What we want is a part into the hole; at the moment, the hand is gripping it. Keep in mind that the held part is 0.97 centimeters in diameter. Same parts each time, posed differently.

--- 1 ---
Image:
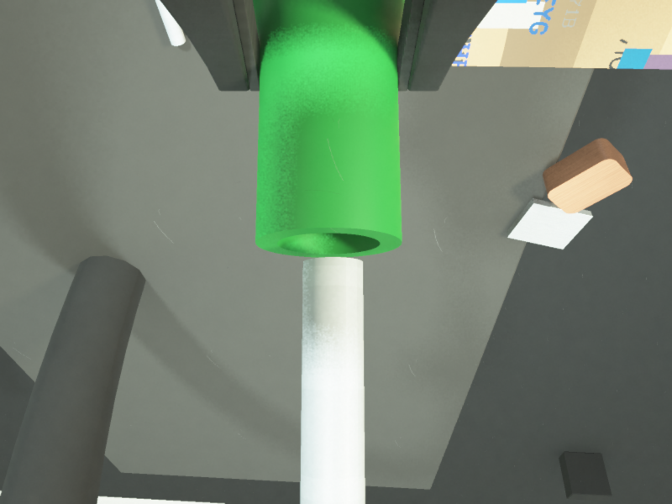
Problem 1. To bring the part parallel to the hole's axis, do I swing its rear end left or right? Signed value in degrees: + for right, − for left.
0
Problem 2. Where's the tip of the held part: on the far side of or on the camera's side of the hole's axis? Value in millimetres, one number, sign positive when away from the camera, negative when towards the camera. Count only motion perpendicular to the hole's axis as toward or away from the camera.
+0.6
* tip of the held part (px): x=332, y=262
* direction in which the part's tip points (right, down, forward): [0.00, -0.98, 0.19]

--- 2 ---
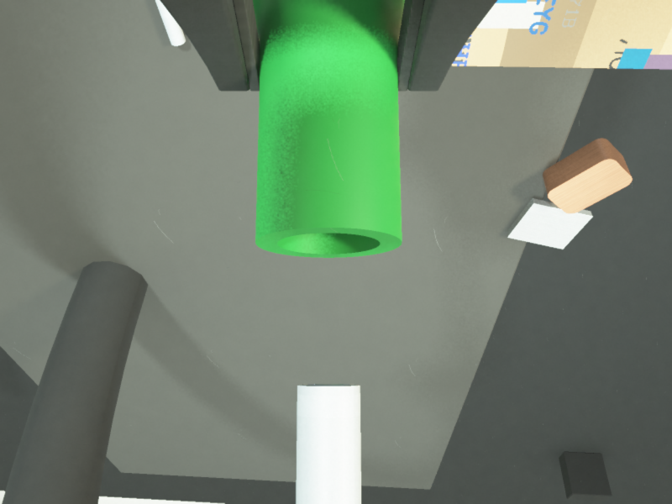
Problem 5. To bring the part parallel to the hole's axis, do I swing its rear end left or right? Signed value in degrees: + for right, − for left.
0
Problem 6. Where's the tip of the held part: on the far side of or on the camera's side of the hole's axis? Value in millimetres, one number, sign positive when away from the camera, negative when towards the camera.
0.0
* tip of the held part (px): x=328, y=385
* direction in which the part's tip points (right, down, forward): [0.00, -0.98, 0.20]

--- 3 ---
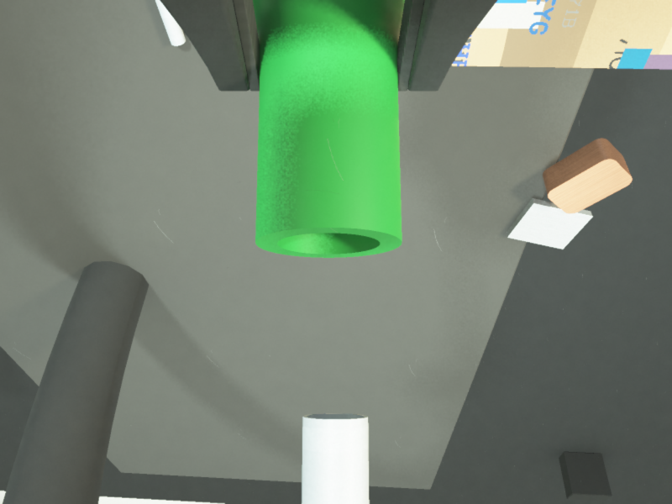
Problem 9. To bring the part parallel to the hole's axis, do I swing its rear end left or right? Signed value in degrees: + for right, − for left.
0
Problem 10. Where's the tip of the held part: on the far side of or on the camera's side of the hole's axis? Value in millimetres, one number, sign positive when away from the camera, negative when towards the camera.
-2.6
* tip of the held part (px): x=335, y=416
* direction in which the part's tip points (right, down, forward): [0.00, -0.98, 0.20]

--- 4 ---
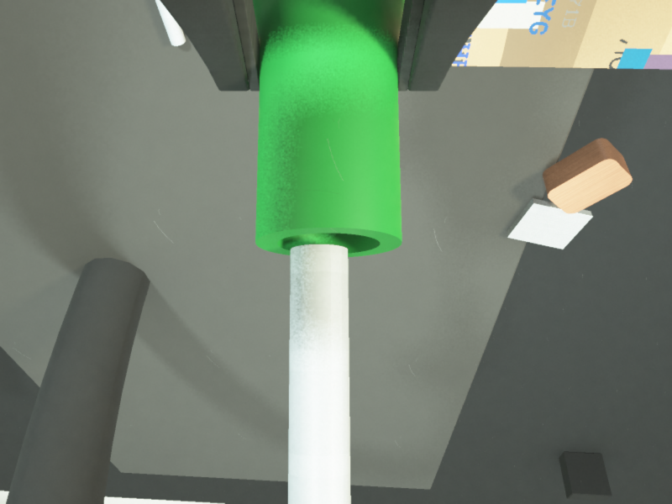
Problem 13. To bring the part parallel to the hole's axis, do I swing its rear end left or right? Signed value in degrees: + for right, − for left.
0
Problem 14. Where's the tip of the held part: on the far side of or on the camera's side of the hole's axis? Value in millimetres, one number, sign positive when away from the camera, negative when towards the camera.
+3.7
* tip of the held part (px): x=319, y=250
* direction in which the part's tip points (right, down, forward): [0.00, -0.98, 0.19]

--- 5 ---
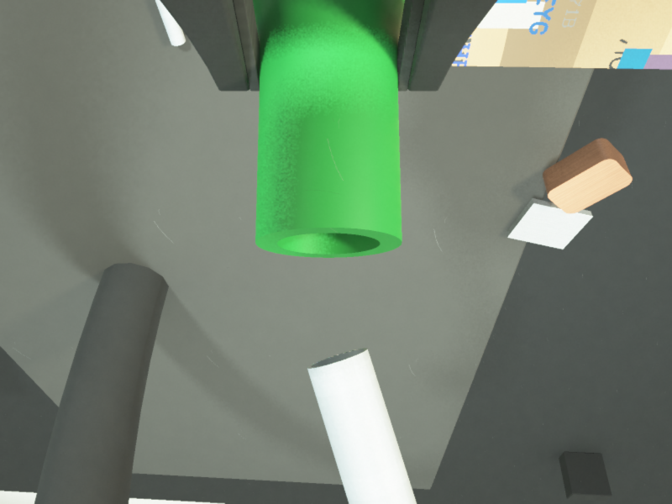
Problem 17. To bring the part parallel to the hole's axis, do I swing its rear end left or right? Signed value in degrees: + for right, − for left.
-17
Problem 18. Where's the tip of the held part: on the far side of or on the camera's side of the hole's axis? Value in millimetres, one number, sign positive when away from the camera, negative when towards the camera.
-1.3
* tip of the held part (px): x=337, y=358
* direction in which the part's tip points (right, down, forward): [-0.30, -0.95, 0.08]

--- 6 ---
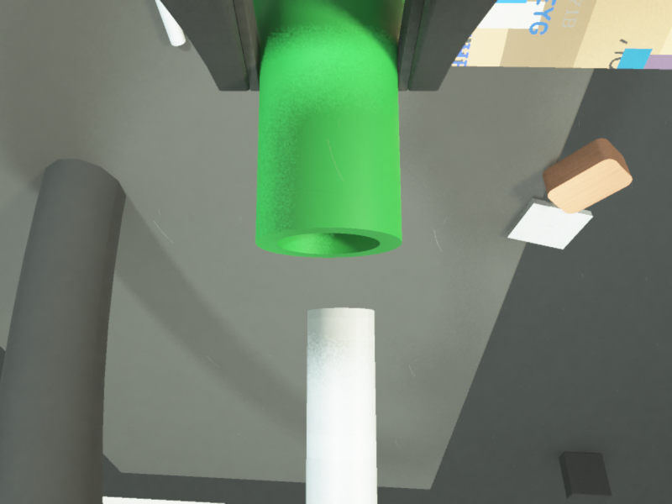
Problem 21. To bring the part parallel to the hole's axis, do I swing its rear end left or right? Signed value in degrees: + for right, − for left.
0
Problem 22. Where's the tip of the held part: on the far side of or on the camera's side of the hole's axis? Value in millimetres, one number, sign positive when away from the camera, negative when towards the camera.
-7.2
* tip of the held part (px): x=340, y=311
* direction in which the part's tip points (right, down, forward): [0.00, -0.98, 0.20]

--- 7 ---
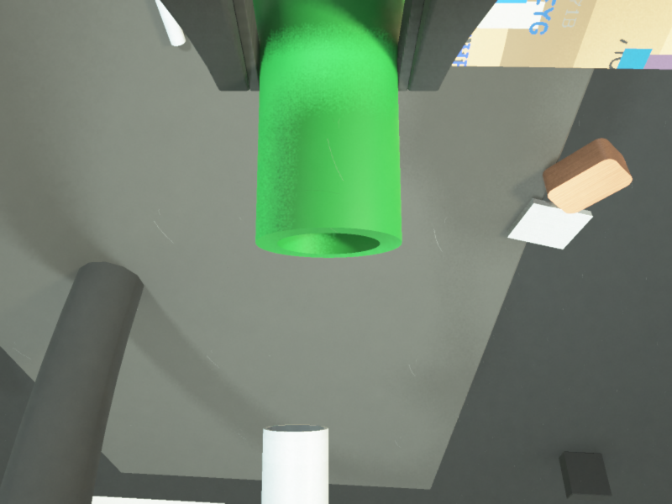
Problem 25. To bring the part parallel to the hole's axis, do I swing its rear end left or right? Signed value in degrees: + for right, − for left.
0
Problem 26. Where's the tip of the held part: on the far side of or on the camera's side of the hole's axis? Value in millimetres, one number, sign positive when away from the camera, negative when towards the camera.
-1.7
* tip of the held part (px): x=295, y=428
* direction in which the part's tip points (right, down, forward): [0.00, -0.98, 0.20]
